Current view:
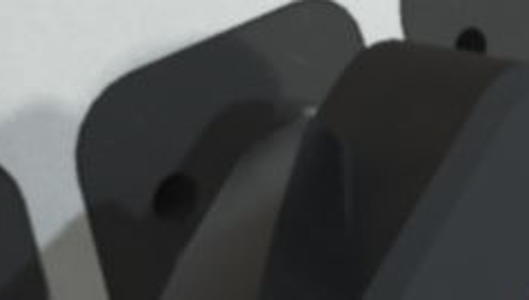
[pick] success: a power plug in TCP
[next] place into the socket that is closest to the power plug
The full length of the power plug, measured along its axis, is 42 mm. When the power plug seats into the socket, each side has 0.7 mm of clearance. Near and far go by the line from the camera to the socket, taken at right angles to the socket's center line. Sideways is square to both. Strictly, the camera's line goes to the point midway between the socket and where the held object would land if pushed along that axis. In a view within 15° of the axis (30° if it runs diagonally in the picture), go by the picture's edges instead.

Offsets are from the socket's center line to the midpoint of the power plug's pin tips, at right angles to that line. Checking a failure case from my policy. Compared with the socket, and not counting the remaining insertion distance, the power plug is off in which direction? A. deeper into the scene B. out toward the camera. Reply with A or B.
B

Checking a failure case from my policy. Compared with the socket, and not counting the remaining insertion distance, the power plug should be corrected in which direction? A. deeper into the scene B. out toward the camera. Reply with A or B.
A

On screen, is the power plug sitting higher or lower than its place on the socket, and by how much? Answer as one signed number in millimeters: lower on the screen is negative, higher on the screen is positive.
-3 mm

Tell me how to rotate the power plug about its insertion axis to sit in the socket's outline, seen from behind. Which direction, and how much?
Clockwise, 33 degrees

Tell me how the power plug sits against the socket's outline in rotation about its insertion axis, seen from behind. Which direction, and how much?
Counterclockwise, 33 degrees

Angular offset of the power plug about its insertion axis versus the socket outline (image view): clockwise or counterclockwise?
counterclockwise
